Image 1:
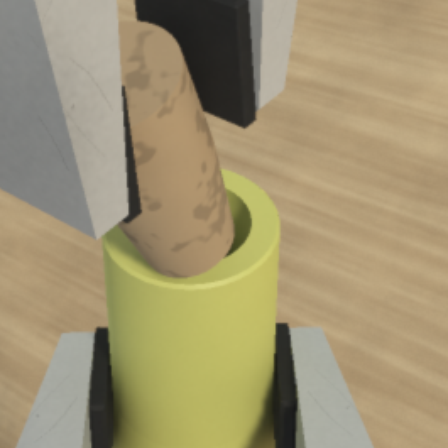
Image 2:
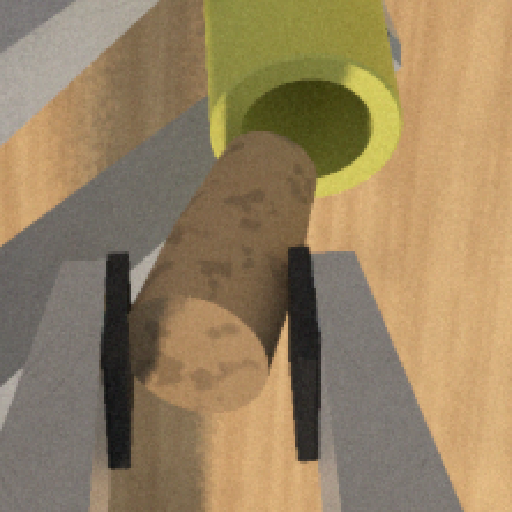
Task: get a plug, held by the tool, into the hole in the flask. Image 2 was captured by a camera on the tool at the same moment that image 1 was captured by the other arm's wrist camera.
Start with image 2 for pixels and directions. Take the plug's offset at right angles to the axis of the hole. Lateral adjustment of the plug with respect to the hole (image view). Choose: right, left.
Right
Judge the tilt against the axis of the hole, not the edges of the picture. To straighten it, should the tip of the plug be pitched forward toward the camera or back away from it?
The tip should be pitched forward toward the camera.
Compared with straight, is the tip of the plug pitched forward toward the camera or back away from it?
The tip is pitched back away from the camera.
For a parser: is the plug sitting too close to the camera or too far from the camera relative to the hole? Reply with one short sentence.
It is too far from the camera.
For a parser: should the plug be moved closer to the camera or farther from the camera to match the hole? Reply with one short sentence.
It should be moved closer to the camera.
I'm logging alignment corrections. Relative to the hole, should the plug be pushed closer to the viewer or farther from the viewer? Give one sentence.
It should be pushed closer to the viewer.
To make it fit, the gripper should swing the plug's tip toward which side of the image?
Left
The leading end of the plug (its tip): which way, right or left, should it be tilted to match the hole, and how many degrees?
Left, 18°
